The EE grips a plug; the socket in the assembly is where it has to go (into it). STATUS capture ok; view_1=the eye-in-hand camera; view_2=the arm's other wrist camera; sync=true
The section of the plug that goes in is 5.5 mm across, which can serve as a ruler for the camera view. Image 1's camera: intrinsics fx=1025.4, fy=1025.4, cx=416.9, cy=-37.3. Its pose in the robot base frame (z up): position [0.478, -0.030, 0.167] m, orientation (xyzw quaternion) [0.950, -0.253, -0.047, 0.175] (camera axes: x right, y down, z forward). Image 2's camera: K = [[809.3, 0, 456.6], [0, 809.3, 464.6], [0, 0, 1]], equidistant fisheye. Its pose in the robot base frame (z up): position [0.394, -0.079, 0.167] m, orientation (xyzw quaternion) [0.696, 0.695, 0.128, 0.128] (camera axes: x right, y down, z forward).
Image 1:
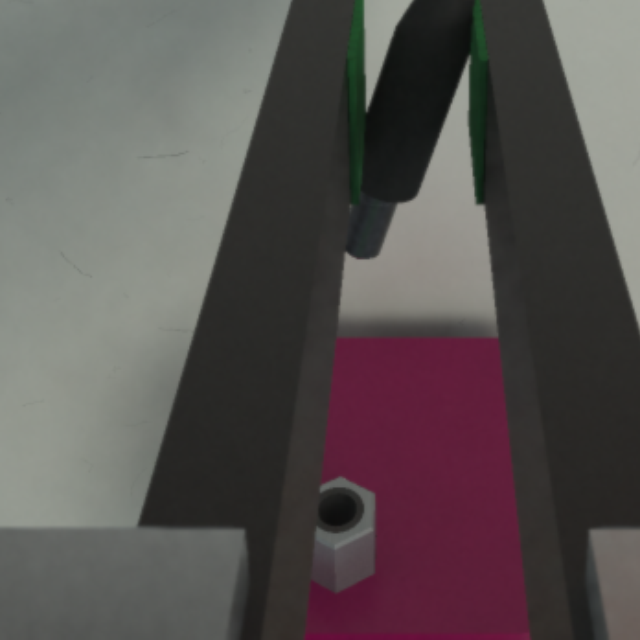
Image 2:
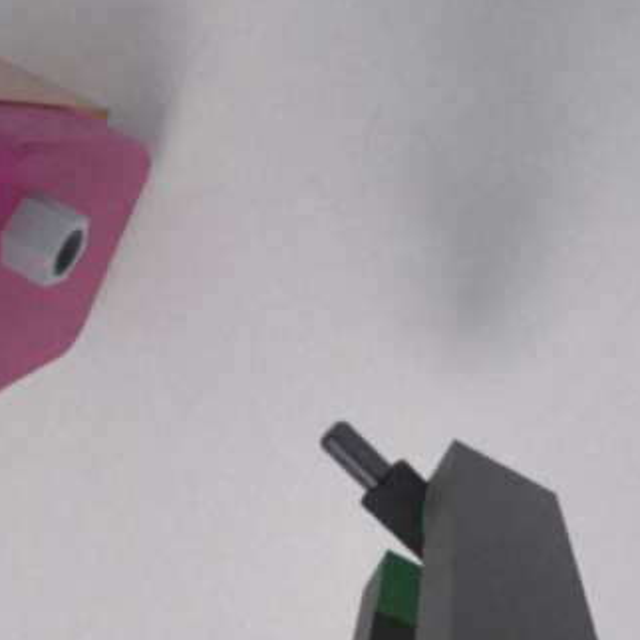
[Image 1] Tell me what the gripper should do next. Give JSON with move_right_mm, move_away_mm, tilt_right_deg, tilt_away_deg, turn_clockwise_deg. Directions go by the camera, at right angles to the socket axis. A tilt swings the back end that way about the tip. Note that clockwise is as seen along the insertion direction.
{"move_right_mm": -4.0, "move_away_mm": 3.0, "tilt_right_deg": -17, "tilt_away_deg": 2, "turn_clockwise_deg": 0}
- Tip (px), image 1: (358, 249)
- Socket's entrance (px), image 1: (337, 509)
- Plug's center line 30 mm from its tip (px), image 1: (429, 48)
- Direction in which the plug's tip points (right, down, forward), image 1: [-0.30, 0.89, 0.34]
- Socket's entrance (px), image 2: (68, 252)
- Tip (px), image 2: (328, 429)
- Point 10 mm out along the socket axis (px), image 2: (122, 281)
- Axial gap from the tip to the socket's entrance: 48 mm
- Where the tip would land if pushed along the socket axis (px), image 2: (50, 280)
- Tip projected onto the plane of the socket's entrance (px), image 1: (365, 525)

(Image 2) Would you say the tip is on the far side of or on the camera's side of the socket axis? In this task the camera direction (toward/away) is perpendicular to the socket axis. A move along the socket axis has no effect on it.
Camera's side

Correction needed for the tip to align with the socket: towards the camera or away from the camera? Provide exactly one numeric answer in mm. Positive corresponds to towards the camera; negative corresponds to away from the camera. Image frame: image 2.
-1
